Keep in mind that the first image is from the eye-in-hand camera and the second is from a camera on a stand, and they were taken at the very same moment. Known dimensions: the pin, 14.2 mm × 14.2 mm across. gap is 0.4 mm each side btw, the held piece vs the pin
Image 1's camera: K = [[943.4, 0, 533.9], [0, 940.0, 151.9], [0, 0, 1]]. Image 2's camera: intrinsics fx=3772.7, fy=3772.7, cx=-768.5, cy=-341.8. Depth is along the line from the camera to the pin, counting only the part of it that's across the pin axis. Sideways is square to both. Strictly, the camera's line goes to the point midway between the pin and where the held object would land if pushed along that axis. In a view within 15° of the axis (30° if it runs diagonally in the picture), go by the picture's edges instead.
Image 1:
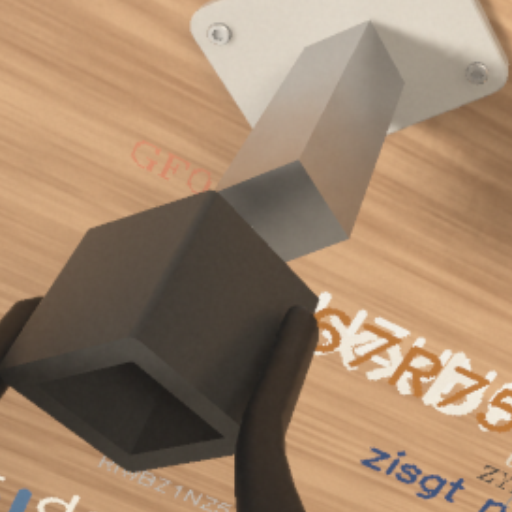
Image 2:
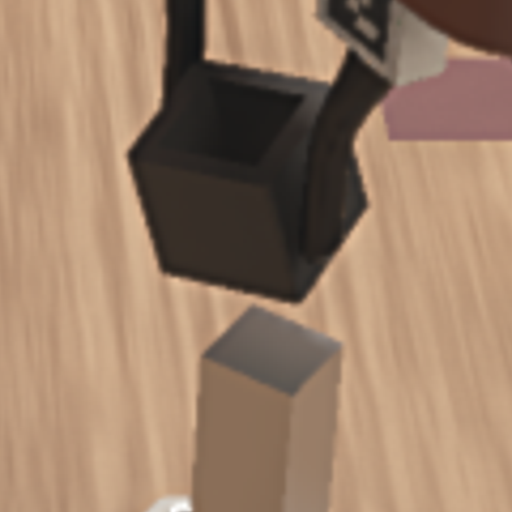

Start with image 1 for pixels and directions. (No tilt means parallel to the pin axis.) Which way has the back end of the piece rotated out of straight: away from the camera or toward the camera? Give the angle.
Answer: Away from the camera, 15°
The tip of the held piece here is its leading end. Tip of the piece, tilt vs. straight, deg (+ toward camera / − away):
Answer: 15°
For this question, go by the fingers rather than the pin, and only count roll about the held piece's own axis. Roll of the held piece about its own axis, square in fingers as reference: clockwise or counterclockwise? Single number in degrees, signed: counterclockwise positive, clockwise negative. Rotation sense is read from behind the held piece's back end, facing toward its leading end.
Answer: 28
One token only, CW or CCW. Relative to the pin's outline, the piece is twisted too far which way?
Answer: CCW
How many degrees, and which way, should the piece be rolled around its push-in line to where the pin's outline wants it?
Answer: 2° clockwise.
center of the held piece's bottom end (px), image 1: (205, 264)
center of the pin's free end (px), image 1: (281, 216)
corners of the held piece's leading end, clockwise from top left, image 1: (84, 228), (215, 186), (323, 300), (198, 331)
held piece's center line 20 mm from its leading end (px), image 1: (137, 400)
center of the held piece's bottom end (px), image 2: (264, 239)
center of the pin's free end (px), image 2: (271, 349)
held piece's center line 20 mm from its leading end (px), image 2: (233, 129)
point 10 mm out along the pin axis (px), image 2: (276, 292)
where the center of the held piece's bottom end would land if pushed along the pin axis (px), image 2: (258, 322)
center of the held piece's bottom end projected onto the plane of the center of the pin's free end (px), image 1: (240, 204)
